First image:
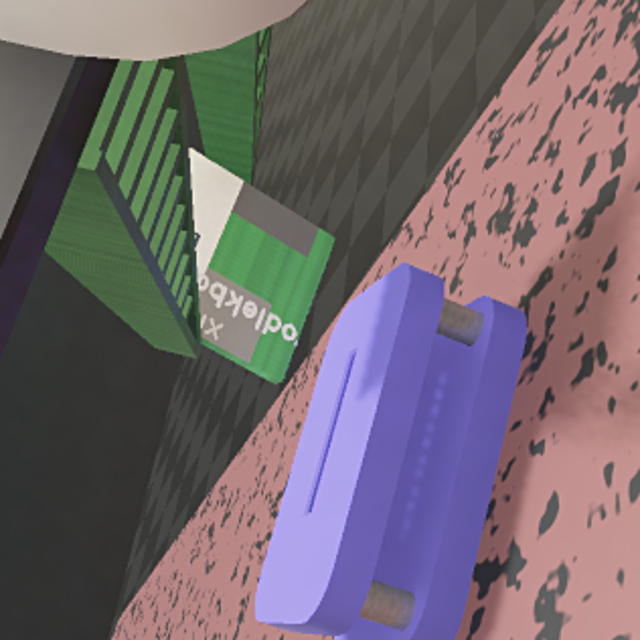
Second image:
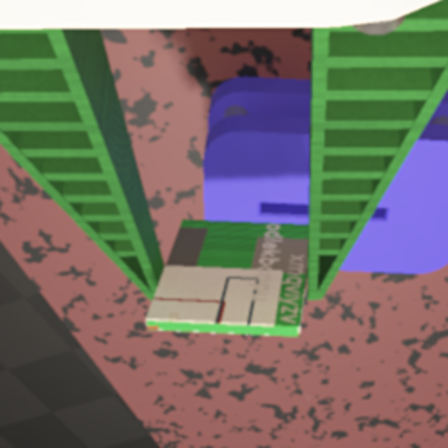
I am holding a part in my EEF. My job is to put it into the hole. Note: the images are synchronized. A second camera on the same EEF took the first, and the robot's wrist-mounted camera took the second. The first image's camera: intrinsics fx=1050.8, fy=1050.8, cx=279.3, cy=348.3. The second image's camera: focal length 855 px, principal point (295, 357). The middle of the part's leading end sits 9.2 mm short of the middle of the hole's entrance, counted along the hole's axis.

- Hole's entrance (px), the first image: (330, 430)
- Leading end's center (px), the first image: (307, 309)
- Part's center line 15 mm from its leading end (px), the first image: (218, 258)
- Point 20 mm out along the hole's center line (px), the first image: (200, 382)
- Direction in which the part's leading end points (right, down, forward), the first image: [0.82, 0.46, 0.34]
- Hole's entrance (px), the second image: (323, 211)
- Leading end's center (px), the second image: (247, 226)
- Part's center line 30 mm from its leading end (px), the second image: (224, 321)
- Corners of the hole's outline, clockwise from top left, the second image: (260, 203), (387, 209), (385, 220), (260, 214)
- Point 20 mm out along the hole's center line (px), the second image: (326, 283)
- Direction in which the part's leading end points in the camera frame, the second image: [0.08, -0.61, 0.79]
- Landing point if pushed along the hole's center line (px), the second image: (249, 194)
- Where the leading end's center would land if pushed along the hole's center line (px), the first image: (365, 332)

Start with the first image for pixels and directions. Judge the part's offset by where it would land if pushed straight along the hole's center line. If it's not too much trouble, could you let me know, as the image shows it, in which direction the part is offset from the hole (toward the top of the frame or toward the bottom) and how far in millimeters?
Toward the top of the frame, 14.9 mm

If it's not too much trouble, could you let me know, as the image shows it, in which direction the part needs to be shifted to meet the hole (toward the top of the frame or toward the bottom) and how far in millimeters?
Toward the bottom of the frame, 14.9 mm

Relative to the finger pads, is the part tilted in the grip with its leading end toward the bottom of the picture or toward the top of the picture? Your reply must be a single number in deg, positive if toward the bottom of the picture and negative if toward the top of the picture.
4

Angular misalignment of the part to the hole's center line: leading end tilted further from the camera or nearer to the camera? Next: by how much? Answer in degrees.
Further, 9°

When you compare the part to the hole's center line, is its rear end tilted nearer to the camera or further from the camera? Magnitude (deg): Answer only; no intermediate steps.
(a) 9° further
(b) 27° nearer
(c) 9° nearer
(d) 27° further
c

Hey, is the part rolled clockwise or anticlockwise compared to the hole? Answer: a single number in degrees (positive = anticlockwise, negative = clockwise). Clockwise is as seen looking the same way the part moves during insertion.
4

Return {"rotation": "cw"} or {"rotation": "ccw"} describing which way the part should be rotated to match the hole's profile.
{"rotation": "cw"}

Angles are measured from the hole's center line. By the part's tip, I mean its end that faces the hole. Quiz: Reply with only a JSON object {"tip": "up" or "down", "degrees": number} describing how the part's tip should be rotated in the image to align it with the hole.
{"tip": "up", "degrees": 8}

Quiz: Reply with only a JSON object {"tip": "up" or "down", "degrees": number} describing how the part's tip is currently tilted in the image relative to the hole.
{"tip": "down", "degrees": 8}

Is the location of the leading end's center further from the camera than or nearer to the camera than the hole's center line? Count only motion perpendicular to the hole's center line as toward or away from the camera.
Further

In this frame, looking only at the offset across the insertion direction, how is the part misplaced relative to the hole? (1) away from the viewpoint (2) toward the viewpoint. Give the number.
1

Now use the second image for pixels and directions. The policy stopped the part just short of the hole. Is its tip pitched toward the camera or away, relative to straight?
Its tip is pitched away from the camera.

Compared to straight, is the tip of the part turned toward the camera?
No

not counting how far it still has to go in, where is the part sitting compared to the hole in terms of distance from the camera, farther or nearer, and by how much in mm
nearer, 4.0 mm

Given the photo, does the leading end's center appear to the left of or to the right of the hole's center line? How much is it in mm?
Left, 14.4 mm
